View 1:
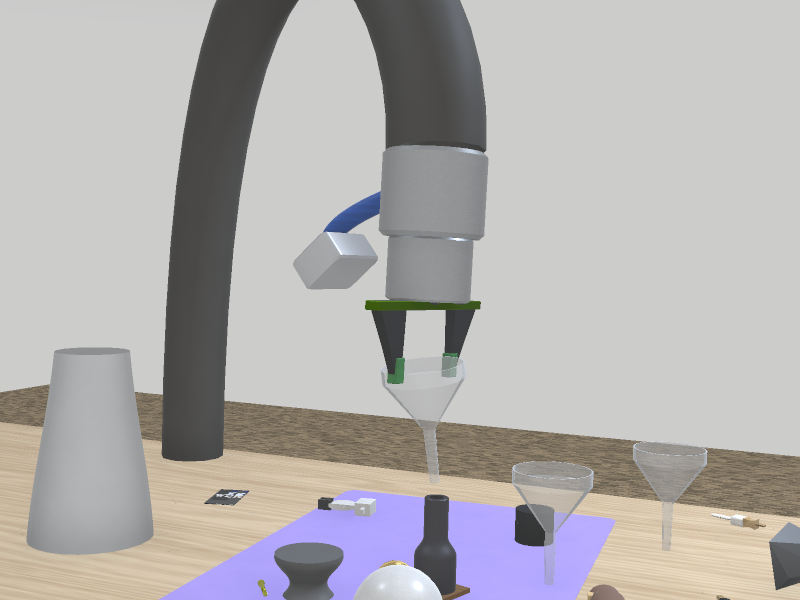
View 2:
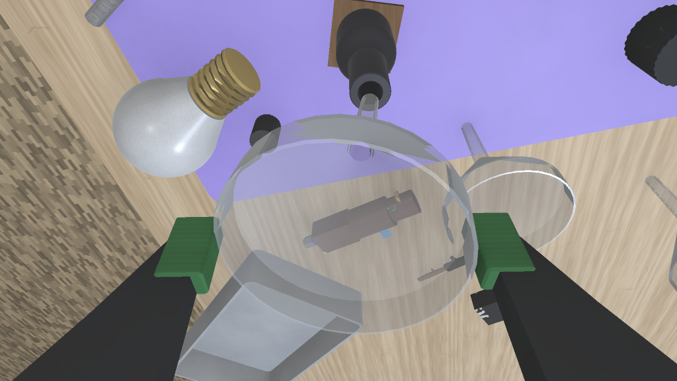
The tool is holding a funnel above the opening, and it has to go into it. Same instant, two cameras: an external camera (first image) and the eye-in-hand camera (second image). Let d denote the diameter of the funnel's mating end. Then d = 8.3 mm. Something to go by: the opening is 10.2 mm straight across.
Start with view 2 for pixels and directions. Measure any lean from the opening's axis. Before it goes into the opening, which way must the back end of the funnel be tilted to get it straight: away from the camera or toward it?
The back end must be tilted 5° away from the camera.
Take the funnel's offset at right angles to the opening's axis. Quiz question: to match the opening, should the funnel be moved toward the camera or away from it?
Away from it
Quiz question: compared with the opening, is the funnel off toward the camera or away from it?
Toward it
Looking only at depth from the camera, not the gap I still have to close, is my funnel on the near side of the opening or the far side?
It's on the near side.
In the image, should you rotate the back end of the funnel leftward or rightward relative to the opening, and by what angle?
Rightward, 7°
